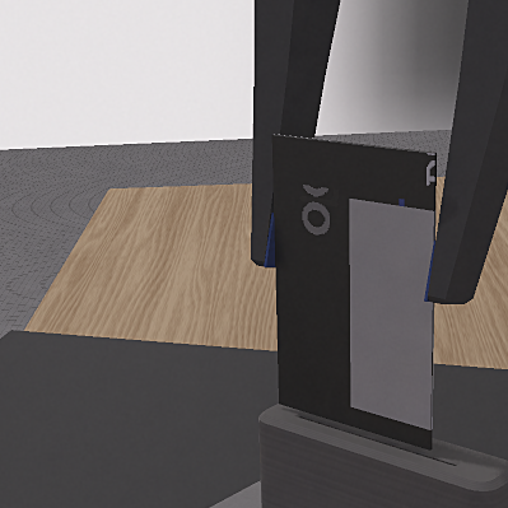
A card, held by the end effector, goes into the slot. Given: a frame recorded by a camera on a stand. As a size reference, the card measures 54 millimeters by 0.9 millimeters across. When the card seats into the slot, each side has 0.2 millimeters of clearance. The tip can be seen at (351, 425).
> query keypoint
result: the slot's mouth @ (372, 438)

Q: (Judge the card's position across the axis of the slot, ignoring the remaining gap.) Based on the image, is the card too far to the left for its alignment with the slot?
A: Yes

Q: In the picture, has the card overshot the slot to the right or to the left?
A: It has overshot to the left.

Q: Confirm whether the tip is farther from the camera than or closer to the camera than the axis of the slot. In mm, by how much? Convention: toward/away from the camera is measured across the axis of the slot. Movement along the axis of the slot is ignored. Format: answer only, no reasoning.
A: 5.5 mm farther

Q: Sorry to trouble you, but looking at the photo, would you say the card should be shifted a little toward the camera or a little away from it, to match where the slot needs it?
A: toward

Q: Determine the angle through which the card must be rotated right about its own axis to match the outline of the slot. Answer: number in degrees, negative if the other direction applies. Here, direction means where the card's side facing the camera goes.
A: 0

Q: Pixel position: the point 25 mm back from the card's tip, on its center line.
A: (351, 347)

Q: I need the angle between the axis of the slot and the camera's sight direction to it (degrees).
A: 65

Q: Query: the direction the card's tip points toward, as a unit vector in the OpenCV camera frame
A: [0.09, 0.94, 0.32]

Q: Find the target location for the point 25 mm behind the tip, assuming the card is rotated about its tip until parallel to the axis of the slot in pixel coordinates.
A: (351, 347)

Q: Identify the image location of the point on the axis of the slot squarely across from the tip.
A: (372, 434)

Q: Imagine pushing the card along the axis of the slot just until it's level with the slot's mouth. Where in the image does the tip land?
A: (351, 430)
